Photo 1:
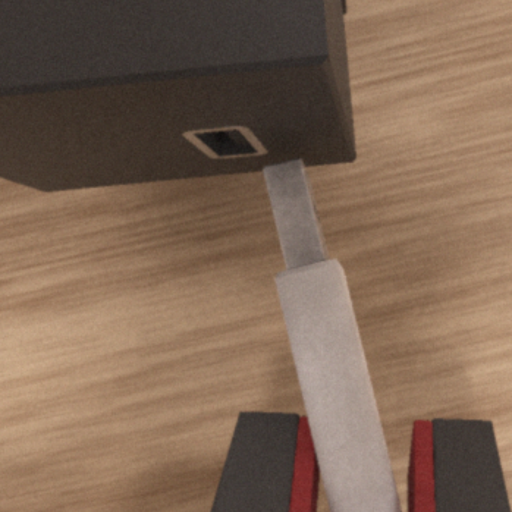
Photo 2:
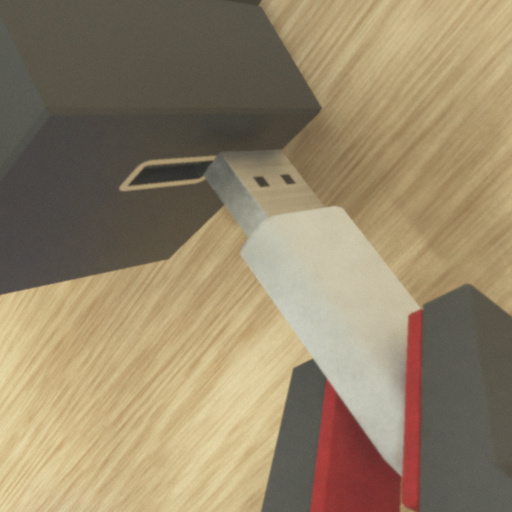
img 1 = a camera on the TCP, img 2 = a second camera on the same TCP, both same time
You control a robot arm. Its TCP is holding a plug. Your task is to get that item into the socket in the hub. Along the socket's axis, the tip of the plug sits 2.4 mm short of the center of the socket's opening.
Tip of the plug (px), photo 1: (286, 171)
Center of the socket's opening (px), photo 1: (227, 143)
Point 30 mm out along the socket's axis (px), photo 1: (249, 417)
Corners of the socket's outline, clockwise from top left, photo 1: (191, 133), (237, 128), (259, 152), (219, 156)
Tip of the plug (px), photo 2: (242, 161)
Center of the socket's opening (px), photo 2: (174, 172)
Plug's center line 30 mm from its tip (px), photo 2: (373, 337)
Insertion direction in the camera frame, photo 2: [-0.51, -0.82, 0.25]
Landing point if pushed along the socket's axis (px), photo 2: (234, 146)
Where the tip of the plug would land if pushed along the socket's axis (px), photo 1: (285, 151)
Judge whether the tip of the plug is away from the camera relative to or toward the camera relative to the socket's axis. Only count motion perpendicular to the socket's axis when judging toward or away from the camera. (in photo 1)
Away
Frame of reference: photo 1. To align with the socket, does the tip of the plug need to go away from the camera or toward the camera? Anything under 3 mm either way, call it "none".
Toward
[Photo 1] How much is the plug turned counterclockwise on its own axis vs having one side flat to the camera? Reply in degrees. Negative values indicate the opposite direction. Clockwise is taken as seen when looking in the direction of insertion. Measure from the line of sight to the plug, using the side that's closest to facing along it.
3.5
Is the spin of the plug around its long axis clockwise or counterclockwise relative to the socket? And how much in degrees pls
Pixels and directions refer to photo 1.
Clockwise, 2.1°
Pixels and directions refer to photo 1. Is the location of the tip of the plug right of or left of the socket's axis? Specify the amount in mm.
Right, 6.4 mm
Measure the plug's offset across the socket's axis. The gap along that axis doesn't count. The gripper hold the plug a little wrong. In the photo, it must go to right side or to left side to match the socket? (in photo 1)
Left side
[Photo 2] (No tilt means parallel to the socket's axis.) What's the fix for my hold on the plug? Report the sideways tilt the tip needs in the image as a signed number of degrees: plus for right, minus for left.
6.4°
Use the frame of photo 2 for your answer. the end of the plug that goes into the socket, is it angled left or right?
left
